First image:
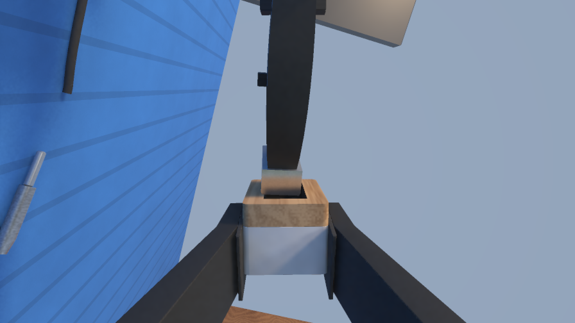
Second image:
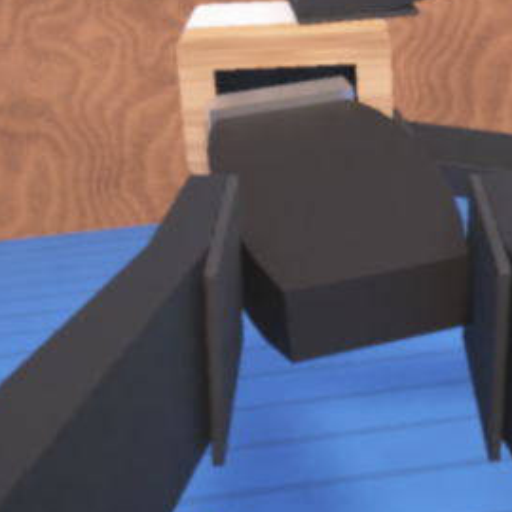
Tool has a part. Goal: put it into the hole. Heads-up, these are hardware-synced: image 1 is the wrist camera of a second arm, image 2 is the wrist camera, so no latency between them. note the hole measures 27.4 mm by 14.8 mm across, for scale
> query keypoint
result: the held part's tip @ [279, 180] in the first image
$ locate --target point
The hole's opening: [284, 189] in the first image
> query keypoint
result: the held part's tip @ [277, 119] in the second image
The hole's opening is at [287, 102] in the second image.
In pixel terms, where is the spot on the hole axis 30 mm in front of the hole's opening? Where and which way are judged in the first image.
[284, 109]
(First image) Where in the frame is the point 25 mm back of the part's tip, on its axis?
[283, 116]
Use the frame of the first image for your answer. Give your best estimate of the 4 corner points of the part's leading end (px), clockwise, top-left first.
[262, 167], [293, 169], [299, 195], [261, 194]
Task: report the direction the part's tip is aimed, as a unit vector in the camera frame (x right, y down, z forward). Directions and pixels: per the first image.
[-0.07, 0.93, 0.35]
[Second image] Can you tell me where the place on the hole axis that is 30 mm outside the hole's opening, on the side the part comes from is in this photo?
[278, 166]
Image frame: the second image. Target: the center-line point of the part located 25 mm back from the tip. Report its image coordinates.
[301, 162]
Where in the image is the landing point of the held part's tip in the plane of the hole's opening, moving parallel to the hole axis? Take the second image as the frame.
[278, 113]
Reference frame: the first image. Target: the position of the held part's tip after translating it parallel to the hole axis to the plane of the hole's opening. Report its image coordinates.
[279, 188]
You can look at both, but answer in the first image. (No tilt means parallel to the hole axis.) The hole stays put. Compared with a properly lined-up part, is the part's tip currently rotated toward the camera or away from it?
The tip is rotated 12.4° away from the camera.
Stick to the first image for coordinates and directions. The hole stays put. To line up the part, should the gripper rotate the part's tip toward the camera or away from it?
Rotate the tip 12.4° toward the camera.
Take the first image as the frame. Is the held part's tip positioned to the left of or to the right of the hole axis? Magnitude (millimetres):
2.1 mm left
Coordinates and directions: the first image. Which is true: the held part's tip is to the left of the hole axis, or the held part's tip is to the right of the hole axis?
Left
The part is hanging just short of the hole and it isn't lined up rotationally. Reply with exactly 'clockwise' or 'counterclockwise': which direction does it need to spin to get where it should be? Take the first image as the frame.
clockwise
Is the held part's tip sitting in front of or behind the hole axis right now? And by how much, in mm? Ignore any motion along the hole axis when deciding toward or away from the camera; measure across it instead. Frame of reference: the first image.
1.7 mm behind
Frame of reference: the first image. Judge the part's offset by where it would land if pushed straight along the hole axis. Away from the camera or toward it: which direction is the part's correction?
Toward the camera.
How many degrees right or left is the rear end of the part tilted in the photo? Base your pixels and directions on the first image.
3.7° right.
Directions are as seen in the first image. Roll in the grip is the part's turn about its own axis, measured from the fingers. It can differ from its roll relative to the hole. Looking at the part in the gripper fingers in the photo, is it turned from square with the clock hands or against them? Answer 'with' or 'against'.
against
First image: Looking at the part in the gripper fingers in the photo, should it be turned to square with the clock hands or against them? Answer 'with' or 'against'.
with
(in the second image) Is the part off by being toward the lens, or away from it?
Away from the lens, 2.4 mm.
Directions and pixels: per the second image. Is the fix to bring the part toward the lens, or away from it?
Toward the lens, 2.4 mm.
